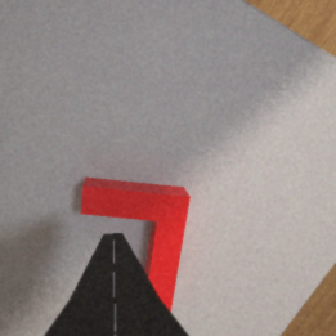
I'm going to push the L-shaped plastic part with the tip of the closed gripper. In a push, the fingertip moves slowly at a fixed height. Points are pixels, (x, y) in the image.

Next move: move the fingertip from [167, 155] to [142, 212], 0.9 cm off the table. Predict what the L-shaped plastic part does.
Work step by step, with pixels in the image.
In the image, it goes mostly down.
The center of mass is at [148, 230].
The push's line passes left of the center of mass.
Pushing down, left of the center of mass, turns it counterclockwise.
Answer: It slides, and turns counterclockwise by about 10° (seen from above).
